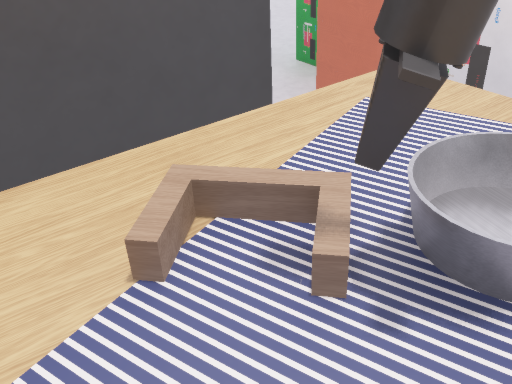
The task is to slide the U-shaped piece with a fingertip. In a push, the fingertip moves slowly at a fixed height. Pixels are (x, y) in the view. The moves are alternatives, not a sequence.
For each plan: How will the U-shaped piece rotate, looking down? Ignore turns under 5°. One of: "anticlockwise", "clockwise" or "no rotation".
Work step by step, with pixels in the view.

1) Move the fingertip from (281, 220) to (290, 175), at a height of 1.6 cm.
Center of mass: (251, 212)
Looking along the push, its line passes 2.3 cm right of the center of mass.
Pushing on the right turns it counterclockwise.
Answer: anticlockwise

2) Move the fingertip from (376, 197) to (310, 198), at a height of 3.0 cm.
Center of mass: (251, 212)
Looking along the push, its line passes 0.1 cm left of the center of mass.
That leaves almost no lever to turn it.
Answer: no rotation

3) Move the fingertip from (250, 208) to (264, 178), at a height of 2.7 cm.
Center of mass: (251, 212)
Looking along the push, its line passes 0.1 cm right of the center of mass.
That leaves almost no lever to turn it.
Answer: no rotation

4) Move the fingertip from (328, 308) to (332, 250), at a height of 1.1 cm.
Center of mass: (251, 212)
Looking along the push, its line passes 6.1 cm right of the center of mass.
Pushing on the right turns it counterclockwise.
Answer: anticlockwise

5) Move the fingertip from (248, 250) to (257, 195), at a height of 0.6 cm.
Center of mass: (251, 212)
The line of the push goes through the center of mass.
That leaves almost no lever to turn it.
Answer: no rotation

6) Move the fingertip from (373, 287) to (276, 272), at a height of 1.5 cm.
Center of mass: (251, 212)
Looking along the push, its line passes 5.8 cm left of the center of mass.
Pushing on the left turns it clockwise.
Answer: clockwise

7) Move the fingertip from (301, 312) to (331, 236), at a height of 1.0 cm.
Center of mass: (251, 212)
Looking along the push, its line passes 6.1 cm right of the center of mass.
Pushing on the right turns it counterclockwise.
Answer: anticlockwise

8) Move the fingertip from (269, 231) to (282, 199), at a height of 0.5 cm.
Center of mass: (251, 212)
Looking along the push, its line passes 1.4 cm right of the center of mass.
Pushing on the right turns it counterclockwise.
Answer: anticlockwise
